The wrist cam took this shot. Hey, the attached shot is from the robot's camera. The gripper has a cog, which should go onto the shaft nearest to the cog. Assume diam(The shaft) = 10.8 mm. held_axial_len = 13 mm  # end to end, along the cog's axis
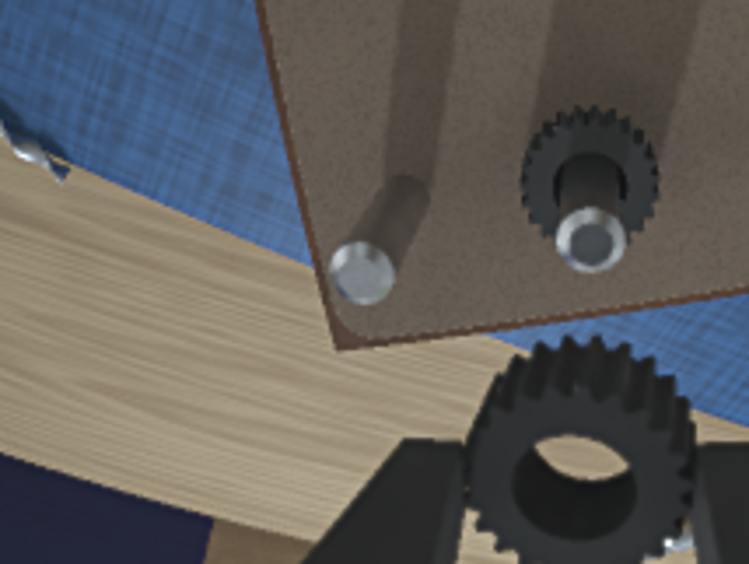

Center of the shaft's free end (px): (591, 244)
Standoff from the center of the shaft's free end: 41.0 mm
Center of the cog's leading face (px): (587, 431)
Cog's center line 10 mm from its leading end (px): (577, 475)
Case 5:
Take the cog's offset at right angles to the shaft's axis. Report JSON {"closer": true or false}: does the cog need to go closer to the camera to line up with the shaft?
{"closer": true}
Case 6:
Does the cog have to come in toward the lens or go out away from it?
in
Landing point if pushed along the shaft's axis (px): (586, 301)
